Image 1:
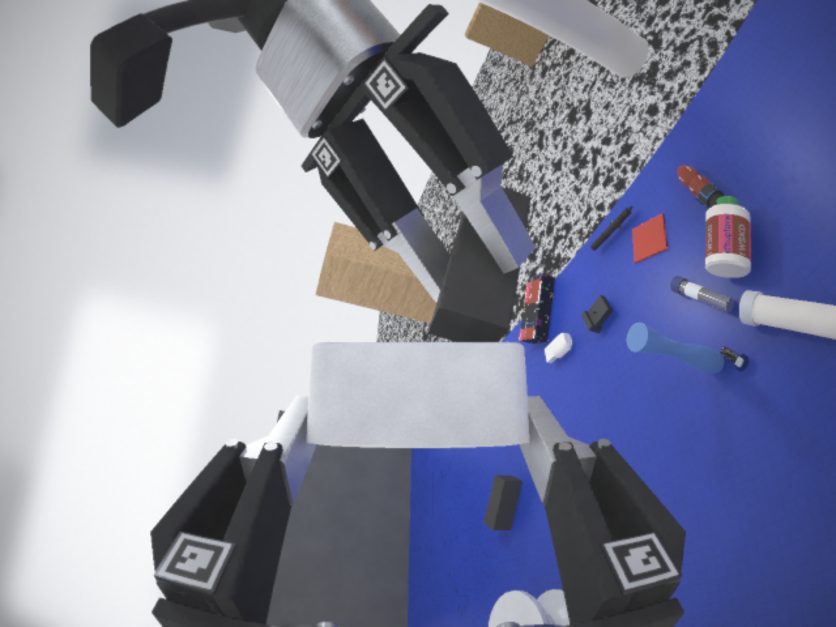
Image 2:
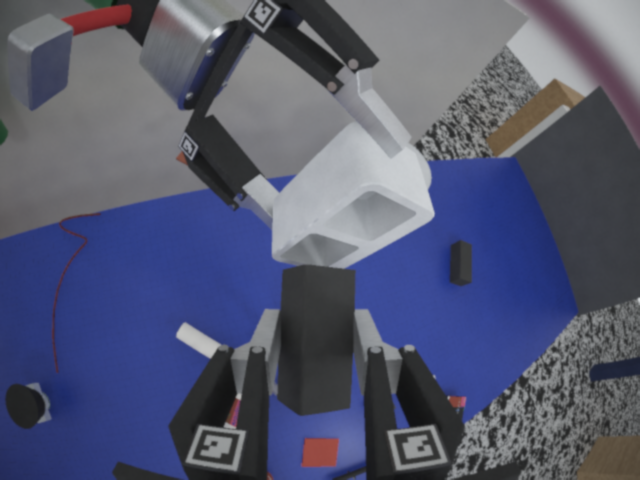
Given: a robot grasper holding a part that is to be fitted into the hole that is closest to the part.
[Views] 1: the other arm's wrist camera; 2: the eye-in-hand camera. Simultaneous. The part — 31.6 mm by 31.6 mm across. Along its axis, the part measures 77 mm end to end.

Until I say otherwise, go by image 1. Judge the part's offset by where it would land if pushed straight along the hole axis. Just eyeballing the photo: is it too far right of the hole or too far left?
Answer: It's too far right.

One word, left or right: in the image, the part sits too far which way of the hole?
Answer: right

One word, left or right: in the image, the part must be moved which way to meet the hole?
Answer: left

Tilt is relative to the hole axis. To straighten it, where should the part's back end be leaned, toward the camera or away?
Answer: It should be leaned toward the camera.

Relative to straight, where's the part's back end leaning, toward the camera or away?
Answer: It's leaning away from the camera.

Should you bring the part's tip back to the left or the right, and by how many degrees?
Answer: The right, 15°

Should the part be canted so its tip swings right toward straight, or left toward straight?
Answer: Right

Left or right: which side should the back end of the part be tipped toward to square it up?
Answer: Left
